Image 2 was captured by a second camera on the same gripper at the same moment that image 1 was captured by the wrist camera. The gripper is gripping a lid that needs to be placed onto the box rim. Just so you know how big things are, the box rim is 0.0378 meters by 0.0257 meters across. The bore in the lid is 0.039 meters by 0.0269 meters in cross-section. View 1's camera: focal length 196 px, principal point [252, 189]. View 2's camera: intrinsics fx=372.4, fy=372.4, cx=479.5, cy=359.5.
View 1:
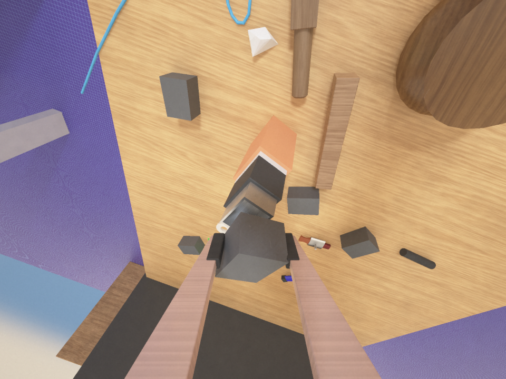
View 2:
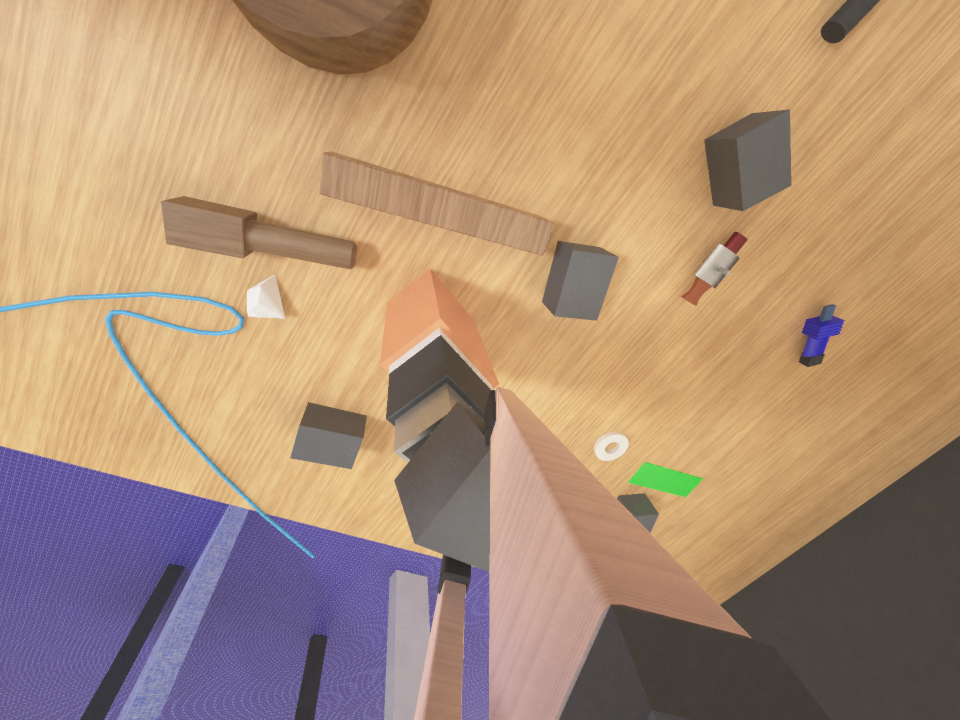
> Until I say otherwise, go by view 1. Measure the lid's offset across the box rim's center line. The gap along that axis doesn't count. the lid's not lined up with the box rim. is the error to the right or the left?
to the right
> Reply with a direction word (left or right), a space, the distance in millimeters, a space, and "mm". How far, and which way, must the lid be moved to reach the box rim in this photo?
left 6.0 mm
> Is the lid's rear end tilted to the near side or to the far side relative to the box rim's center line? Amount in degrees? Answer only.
7 deg to the far side
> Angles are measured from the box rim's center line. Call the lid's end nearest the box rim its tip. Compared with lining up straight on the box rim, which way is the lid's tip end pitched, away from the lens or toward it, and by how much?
Toward the lens, 7°
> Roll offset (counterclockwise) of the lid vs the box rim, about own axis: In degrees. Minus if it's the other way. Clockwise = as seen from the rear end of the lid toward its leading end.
+8
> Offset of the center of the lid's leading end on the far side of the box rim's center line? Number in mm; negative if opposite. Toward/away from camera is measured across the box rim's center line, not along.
+2.1
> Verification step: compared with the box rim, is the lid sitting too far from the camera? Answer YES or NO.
YES
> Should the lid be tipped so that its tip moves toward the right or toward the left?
Its tip should move toward the right.
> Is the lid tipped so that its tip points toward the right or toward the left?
Its tip points toward the left.
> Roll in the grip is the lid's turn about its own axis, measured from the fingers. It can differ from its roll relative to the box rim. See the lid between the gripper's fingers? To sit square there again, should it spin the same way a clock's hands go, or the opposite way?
It should spin the opposite way to a clock's hands, by 25°.
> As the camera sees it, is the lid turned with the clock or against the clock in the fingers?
with
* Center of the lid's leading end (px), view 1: [249, 232]
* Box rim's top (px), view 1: [245, 219]
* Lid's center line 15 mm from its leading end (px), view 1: [249, 252]
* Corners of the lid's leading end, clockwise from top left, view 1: [240, 211], [283, 222], [255, 248], [219, 240]
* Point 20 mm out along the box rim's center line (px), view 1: [237, 241]
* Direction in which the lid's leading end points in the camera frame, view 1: [0.00, -0.75, 0.66]
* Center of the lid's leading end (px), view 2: [472, 467]
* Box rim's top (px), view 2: [455, 460]
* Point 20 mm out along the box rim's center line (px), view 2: [462, 505]
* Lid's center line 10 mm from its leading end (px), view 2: [484, 485]
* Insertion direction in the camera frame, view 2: [-0.17, -0.49, 0.86]
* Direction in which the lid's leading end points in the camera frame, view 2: [-0.39, -0.32, 0.86]
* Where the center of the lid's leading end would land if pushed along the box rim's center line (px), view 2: [469, 450]
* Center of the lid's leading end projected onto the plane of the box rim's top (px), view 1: [252, 223]
